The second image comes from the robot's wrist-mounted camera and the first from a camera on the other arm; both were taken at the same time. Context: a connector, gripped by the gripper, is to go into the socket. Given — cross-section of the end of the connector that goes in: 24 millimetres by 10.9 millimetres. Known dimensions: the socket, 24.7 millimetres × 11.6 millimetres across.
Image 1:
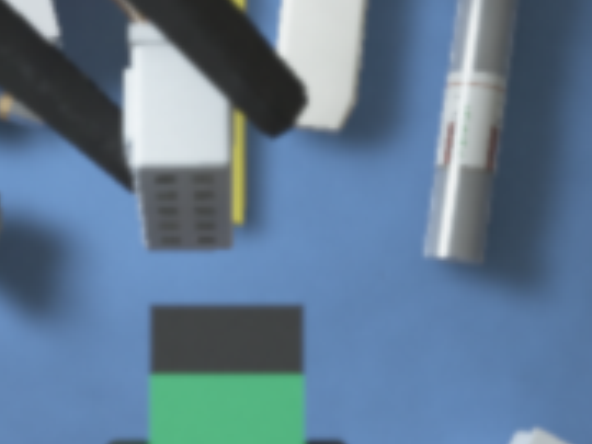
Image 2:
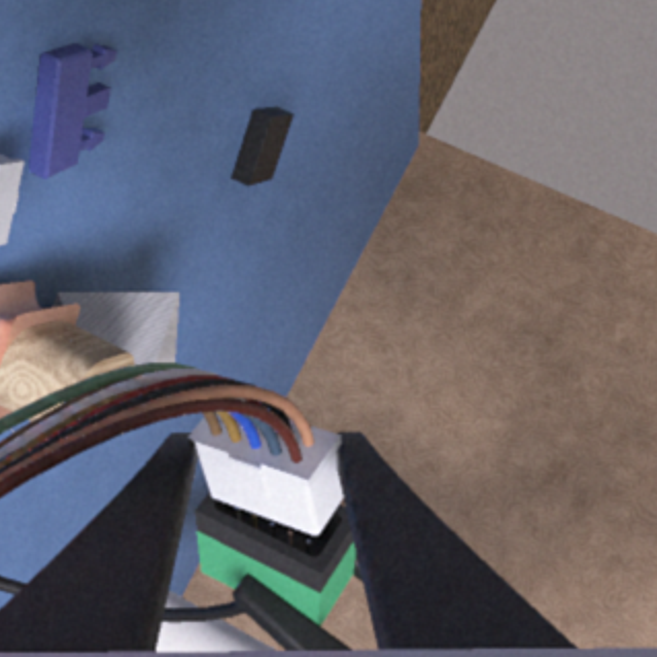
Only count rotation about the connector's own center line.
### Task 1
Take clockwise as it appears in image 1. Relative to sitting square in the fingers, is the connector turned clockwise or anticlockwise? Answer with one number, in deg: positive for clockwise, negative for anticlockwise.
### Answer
-31.5
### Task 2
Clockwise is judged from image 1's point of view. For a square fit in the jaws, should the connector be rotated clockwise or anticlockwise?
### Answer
Clockwise
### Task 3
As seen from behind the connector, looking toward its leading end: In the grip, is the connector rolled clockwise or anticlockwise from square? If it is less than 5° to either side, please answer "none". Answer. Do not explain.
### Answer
Clockwise
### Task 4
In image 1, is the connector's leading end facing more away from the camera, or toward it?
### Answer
Toward
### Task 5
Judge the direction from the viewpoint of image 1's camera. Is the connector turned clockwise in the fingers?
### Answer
No
